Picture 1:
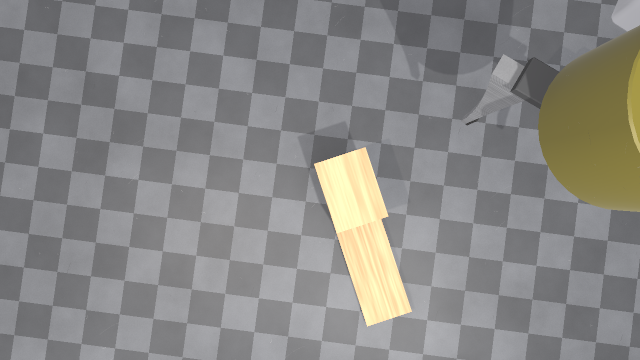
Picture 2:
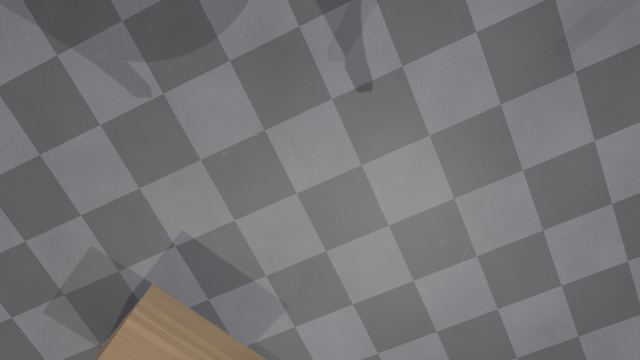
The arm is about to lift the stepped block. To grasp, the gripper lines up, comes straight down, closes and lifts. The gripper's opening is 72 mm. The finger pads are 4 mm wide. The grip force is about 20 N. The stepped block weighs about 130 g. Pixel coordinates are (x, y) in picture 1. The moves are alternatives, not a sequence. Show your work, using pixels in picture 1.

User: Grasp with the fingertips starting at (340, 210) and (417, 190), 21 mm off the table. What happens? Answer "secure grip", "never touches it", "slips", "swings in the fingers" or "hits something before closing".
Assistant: Way in: a finger hits the stepped block at (342, 215).
Answer: hits something before closing

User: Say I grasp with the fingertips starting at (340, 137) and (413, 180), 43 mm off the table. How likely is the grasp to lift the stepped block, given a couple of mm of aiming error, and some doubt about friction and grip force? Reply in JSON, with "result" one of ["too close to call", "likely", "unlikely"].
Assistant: Way in: clear.
The fingers overlap it by 22 mm from their tips.
They only catch its edge, so the first finger pushes it aside.
Answer: {"result": "unlikely"}

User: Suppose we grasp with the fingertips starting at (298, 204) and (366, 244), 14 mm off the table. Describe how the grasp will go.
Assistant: Way in: clear.
The fingers overlap it by 52 mm from their tips.
They meet a corner or a slope.
That's too steep for friction to hold.
Answer: It slips out as the fingers close.

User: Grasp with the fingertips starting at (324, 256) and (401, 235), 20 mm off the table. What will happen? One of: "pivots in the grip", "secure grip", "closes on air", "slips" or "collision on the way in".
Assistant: Way in: clear.
Between the pads: nothing. They close 9 mm short of it.
Answer: closes on air

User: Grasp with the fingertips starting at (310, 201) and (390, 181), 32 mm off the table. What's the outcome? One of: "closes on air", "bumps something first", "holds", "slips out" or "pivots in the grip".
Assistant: Way in: clear.
The fingers overlap it by 34 mm from their tips.
Width at the pads: 42 mm
Once gripped, the pads press on it head-on.
Weight: about 130 g
Center of mass: (353, 207), 15 mm horizontally from the middle of where it's gripped
The pads can hold that.
Answer: holds

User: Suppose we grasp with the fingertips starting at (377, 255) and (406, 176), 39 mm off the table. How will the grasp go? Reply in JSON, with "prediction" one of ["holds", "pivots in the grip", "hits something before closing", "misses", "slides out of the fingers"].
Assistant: Way in: clear.
Between the pads: nothing. They close 5 mm to the side of it.
Answer: {"prediction": "misses"}
